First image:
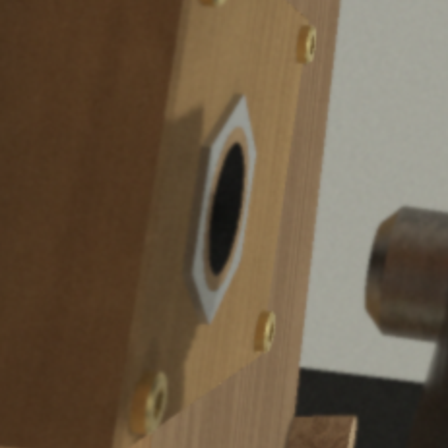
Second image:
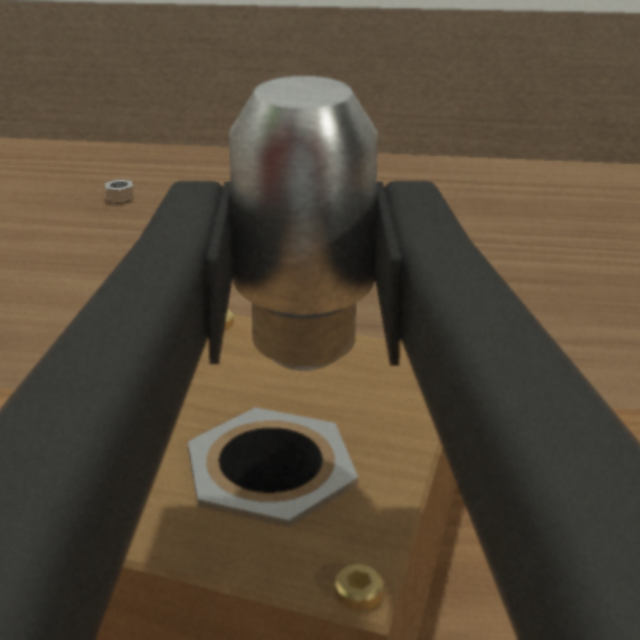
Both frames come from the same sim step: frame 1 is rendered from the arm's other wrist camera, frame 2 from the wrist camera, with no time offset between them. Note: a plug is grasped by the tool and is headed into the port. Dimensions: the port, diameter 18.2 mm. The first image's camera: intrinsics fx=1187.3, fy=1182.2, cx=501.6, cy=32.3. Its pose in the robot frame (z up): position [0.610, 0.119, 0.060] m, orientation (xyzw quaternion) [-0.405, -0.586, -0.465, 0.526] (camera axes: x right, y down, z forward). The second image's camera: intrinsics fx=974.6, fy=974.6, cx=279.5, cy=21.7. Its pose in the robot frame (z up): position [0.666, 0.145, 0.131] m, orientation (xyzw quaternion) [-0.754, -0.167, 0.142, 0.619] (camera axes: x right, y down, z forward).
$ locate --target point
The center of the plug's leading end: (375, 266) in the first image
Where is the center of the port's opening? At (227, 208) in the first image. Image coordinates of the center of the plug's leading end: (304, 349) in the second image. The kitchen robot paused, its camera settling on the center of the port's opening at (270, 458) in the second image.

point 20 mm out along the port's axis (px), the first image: (373, 226)
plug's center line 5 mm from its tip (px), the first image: (411, 272)
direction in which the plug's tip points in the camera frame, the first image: [-0.99, -0.13, 0.08]
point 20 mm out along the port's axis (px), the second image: (269, 353)
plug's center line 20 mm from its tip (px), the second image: (303, 242)
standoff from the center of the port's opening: 20.8 mm
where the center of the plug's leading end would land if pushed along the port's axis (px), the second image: (304, 458)
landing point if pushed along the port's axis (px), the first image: (224, 248)

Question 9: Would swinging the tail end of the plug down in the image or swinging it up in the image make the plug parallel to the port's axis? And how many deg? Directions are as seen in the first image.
1° up

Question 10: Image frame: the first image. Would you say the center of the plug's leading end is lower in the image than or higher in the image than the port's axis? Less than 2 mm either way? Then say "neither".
lower

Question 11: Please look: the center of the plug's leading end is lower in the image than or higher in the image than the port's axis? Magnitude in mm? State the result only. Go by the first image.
5.4 mm lower

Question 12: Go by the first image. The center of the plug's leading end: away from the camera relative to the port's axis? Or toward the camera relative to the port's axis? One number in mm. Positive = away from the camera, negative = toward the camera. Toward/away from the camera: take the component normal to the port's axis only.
2.3

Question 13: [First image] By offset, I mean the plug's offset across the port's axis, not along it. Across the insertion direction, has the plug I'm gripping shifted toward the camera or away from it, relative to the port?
It has shifted away from the camera.

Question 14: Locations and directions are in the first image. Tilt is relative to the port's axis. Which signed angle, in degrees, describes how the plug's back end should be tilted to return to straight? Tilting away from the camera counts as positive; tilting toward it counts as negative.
+4°

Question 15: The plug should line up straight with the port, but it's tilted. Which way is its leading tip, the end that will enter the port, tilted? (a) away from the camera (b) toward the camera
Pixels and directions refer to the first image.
a
